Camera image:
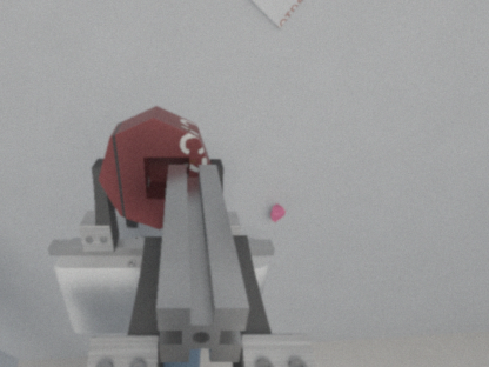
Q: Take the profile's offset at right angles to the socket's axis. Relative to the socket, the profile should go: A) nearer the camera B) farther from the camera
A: B
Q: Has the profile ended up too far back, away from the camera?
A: No
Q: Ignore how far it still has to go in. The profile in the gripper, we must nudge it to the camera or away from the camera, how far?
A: Away from the camera, 1.1 mm.
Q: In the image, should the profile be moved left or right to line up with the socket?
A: Left
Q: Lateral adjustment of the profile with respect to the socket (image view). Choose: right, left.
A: Left
